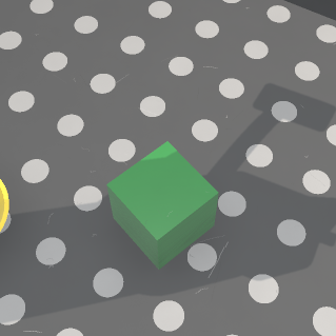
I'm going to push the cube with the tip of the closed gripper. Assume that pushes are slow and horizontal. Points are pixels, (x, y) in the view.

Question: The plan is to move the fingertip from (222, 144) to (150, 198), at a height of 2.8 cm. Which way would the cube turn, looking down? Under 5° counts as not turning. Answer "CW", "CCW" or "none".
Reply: CCW
